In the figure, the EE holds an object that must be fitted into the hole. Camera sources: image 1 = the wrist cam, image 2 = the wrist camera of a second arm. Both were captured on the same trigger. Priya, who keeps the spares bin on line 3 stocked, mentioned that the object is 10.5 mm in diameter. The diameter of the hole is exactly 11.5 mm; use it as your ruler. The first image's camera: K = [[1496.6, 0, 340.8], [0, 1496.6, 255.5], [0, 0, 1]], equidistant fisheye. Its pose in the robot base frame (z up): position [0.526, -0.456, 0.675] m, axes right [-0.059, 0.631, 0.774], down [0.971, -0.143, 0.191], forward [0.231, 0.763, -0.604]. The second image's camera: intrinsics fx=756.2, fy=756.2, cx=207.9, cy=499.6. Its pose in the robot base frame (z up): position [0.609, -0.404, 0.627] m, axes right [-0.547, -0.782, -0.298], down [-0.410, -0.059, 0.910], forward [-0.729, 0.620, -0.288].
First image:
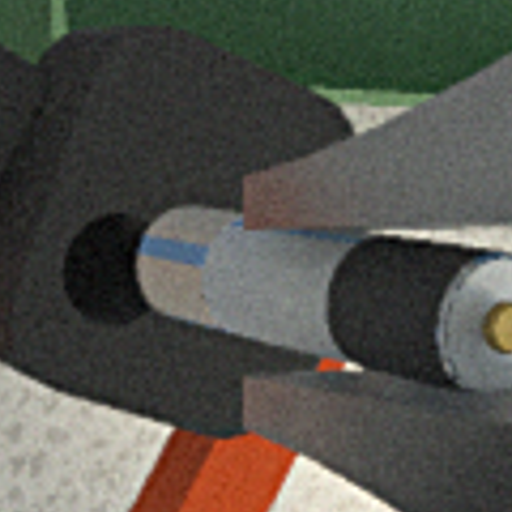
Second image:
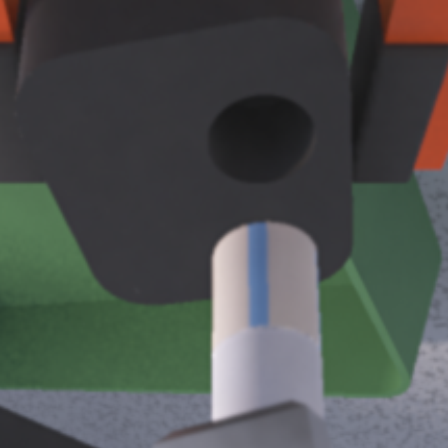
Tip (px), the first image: (184, 262)
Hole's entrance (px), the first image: (115, 270)
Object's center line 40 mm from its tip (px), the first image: (462, 318)
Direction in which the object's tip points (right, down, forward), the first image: [-0.58, -0.10, 0.81]
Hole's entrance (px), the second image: (261, 142)
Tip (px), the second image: (264, 254)
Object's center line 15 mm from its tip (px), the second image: (267, 383)
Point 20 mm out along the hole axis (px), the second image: (267, 297)
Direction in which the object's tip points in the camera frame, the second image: [0.01, -0.94, 0.35]
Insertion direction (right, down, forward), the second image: [0.00, -0.93, 0.38]
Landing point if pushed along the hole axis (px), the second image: (261, 161)
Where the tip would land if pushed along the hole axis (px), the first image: (126, 246)
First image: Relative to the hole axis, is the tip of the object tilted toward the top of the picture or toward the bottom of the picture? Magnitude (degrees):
Down, 2°
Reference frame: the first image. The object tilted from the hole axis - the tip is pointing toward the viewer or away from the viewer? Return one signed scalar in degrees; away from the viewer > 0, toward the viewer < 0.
-1
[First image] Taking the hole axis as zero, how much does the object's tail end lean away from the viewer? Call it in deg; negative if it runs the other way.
1
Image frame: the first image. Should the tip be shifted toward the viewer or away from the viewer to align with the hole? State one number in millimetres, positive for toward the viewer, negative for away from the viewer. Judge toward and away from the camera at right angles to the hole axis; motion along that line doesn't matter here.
1
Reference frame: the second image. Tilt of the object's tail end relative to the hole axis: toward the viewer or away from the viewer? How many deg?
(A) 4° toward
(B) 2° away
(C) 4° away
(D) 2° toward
B
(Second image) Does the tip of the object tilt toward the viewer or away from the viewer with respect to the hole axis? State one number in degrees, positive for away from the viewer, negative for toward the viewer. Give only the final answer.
-2
